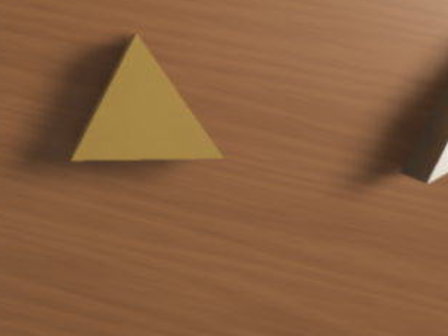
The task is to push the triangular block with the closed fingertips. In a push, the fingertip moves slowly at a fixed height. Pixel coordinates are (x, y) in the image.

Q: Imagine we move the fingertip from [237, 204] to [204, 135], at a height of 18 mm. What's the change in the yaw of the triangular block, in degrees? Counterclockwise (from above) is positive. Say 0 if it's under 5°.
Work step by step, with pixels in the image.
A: In the image, it goes mostly up.
The center of mass is at [141, 114].
The push's line passes right of the center of mass.
Pushing up, right of the center of mass, turns it counterclockwise.
Answer: 27
